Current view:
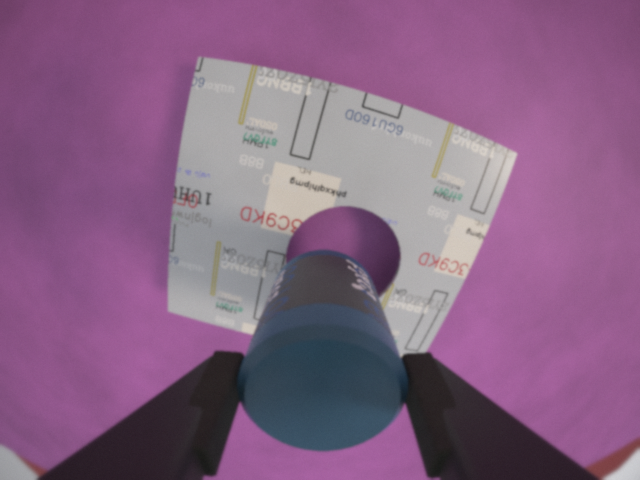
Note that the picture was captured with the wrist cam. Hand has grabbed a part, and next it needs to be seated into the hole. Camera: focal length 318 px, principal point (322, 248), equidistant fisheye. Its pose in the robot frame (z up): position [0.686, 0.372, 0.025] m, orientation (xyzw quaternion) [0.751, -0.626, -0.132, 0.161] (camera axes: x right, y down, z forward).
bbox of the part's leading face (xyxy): [278, 254, 368, 335]

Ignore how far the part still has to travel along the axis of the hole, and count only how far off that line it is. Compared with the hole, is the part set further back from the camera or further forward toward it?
Further back

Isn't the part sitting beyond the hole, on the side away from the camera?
Yes

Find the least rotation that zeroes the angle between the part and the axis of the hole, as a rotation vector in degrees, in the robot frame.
[2, -8, 0]
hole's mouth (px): (343, 262)
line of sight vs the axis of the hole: 27 degrees
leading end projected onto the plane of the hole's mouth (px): (323, 280)
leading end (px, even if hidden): (323, 297)

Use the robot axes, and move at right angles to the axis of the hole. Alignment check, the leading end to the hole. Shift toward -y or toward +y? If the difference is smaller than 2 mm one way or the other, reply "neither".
-y

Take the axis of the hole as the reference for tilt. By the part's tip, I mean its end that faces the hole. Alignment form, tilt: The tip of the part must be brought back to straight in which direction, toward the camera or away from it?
The tip must be brought back 9° toward the camera.

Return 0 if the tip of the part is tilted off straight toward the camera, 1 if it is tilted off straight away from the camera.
1

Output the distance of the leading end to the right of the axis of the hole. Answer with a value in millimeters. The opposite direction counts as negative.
-8
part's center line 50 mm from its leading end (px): (322, 393)
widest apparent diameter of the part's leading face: 89 px
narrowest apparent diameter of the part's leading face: 81 px

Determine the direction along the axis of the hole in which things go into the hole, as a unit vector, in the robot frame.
[0.00, 0.00, -1.00]
